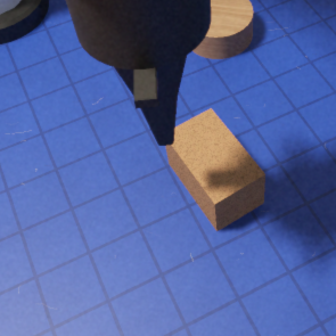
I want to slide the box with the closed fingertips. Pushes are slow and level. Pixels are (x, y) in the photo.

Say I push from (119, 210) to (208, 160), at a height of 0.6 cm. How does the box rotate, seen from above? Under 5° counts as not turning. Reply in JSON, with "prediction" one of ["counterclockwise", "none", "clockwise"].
{"prediction": "clockwise"}
